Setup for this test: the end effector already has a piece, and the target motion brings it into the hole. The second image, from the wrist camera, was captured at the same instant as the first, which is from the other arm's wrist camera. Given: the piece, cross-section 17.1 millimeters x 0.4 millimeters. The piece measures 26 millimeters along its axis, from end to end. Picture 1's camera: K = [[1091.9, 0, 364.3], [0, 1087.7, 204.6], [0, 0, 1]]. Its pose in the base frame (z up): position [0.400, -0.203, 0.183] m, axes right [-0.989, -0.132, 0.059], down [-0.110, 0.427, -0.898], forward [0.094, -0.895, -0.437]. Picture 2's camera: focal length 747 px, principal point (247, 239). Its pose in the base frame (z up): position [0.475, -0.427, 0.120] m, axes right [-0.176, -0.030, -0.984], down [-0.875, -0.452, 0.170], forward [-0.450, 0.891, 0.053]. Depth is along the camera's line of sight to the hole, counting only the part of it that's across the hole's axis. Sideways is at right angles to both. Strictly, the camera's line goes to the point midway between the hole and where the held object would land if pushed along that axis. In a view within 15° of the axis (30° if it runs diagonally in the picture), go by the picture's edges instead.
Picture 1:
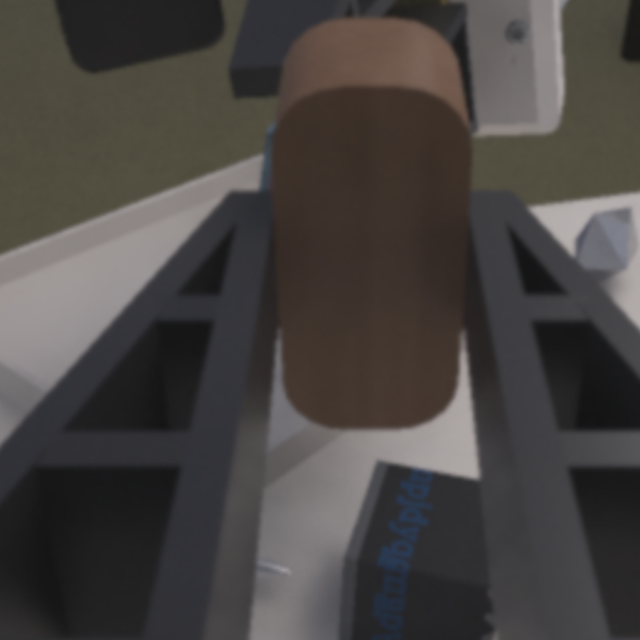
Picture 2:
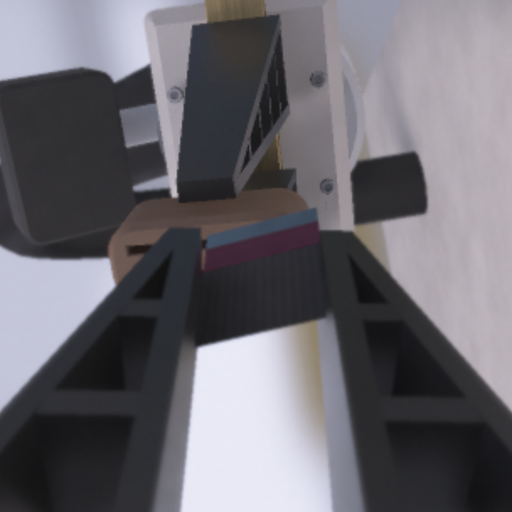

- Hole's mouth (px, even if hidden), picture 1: (335, 138)
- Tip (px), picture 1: (259, 191)
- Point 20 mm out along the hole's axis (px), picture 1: (339, 57)
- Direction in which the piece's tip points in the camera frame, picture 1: [-0.21, 0.47, -0.86]
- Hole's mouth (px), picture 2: (175, 246)
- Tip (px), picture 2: (261, 222)
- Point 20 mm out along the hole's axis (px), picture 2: (152, 290)
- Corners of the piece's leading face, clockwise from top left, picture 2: (209, 234), (314, 207), (315, 209), (210, 236)
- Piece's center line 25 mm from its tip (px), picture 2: (261, 325)
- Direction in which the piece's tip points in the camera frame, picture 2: [0.02, -0.52, 0.85]
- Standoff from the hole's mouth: 20.9 mm
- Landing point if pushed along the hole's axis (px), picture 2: (270, 184)
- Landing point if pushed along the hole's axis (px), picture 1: (244, 289)

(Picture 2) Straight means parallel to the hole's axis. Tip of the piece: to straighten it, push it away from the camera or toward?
Away

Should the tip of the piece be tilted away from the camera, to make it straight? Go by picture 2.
Yes

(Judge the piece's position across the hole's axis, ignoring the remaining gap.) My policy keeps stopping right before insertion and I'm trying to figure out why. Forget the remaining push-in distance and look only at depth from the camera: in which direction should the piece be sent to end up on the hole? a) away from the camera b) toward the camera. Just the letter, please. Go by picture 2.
a

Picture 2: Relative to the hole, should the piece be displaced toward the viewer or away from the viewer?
Away from the viewer

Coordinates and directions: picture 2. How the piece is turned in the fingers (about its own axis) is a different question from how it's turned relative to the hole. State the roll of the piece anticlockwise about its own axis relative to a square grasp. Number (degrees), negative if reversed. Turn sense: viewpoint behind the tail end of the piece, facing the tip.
+18

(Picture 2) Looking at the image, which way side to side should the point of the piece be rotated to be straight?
Right

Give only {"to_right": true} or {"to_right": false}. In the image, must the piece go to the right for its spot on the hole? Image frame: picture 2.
{"to_right": false}

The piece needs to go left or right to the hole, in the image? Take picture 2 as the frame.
Left

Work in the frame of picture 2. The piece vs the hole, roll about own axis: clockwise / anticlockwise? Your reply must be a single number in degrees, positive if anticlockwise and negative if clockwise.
+10
